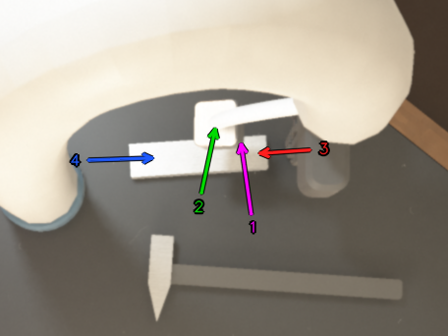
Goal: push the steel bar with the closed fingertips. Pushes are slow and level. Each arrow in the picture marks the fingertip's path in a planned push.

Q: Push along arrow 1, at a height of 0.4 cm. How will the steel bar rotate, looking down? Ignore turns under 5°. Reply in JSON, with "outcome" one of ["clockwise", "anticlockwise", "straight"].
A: {"outcome": "anticlockwise"}
